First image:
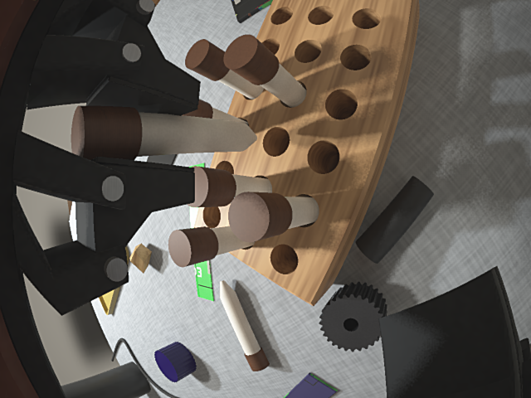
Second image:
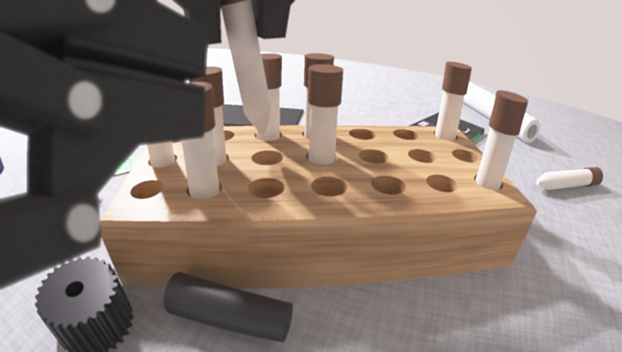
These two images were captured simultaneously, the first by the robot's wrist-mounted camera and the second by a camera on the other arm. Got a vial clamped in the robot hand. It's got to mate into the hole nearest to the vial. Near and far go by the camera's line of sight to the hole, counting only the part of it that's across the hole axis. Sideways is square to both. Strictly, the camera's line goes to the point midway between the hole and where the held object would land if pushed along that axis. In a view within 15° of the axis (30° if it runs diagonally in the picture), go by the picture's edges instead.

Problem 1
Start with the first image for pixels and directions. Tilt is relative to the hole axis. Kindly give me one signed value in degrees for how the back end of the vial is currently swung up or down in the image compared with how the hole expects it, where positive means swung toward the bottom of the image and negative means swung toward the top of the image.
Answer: +9°
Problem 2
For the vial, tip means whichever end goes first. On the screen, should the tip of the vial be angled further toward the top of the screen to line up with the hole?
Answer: No
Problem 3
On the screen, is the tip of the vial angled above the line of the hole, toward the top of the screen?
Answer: Yes
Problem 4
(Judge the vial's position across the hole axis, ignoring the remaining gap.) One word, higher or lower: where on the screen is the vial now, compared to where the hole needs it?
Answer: lower
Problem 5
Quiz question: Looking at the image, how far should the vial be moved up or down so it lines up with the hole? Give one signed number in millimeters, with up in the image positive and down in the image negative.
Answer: +2 mm
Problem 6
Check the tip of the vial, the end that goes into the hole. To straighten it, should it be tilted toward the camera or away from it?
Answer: Toward the camera
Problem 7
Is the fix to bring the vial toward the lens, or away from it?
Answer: Toward the lens, 4 mm.
